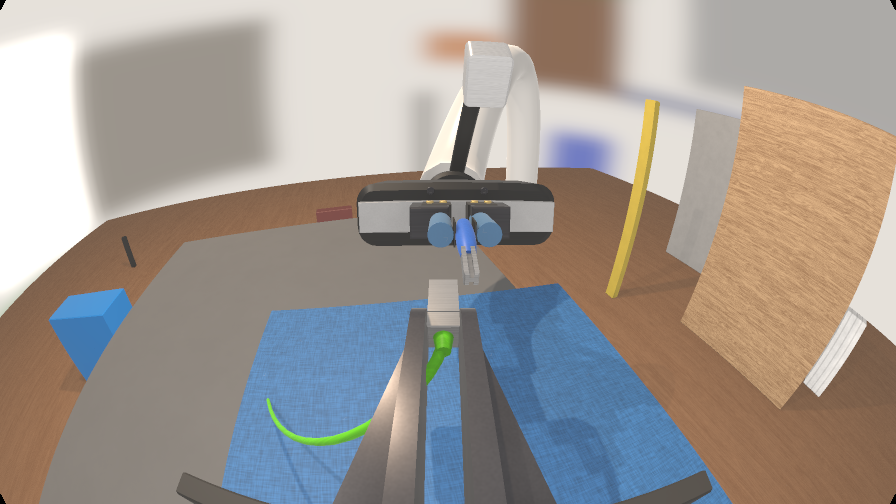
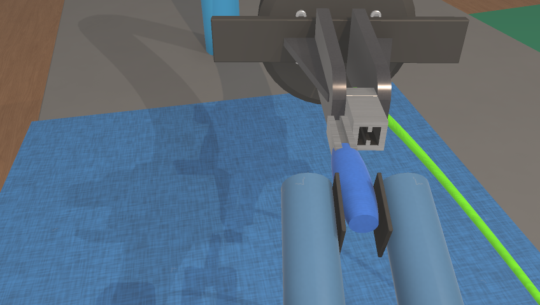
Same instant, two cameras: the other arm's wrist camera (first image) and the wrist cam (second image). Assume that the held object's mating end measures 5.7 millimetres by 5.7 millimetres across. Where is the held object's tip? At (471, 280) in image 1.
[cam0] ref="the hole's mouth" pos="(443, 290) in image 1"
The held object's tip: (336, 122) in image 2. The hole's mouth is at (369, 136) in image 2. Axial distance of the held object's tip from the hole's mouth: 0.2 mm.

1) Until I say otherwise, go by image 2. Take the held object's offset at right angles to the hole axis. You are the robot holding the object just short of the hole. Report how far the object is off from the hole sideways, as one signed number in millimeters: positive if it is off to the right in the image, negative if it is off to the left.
-8.2 mm

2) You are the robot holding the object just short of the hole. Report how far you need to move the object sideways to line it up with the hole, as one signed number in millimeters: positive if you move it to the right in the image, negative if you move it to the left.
+8.2 mm

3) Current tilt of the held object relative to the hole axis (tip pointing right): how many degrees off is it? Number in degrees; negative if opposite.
-1

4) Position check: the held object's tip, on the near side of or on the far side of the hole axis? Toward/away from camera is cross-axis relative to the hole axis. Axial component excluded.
Near side

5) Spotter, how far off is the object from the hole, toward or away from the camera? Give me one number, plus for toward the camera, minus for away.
+7.9 mm

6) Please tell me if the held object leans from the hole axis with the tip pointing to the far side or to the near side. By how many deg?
1° to the far side
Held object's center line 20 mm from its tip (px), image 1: (467, 250)
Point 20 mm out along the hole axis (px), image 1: (443, 261)
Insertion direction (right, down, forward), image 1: [0.01, 0.52, -0.86]
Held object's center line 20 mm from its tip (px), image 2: (346, 159)
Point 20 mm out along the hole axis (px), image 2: (382, 175)
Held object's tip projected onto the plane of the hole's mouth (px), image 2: (336, 122)
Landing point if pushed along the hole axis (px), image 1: (471, 280)
